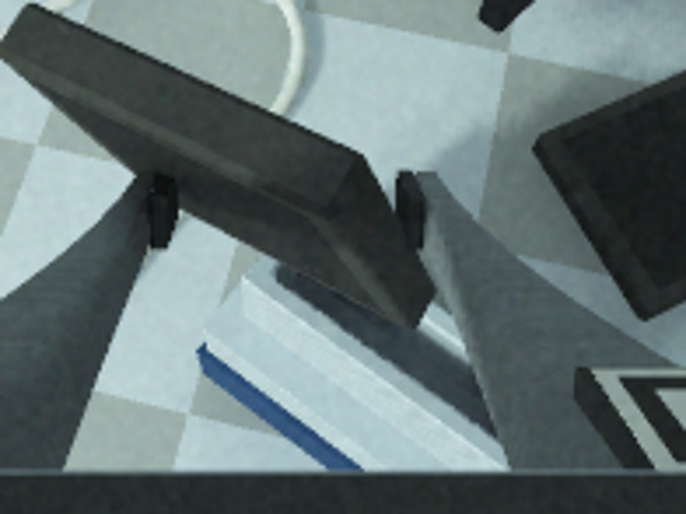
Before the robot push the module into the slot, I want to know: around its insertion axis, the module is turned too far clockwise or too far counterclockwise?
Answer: Too far counterclockwise
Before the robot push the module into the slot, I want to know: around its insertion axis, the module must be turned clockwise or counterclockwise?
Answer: Clockwise
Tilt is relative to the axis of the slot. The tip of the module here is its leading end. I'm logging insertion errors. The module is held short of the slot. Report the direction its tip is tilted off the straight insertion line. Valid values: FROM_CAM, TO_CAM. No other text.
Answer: FROM_CAM
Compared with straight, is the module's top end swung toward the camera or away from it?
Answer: The top end is swung toward the camera.
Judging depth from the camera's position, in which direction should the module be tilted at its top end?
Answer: Away from the camera's position
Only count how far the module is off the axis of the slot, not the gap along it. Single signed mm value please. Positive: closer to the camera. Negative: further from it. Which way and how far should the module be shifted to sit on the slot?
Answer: 8
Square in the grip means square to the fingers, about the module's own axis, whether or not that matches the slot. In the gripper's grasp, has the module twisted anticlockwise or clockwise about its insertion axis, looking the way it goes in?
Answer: Clockwise
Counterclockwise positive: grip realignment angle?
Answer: +31°
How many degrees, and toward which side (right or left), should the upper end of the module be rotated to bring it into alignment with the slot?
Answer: 15° to the right
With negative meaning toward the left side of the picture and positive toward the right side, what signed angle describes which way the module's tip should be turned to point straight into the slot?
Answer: -15°
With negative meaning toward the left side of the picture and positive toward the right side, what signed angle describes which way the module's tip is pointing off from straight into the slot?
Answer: +15°
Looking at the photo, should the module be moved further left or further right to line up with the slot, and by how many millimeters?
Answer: Further right, 23 mm
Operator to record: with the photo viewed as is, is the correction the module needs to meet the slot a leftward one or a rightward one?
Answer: Rightward
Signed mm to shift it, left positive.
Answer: -23 mm
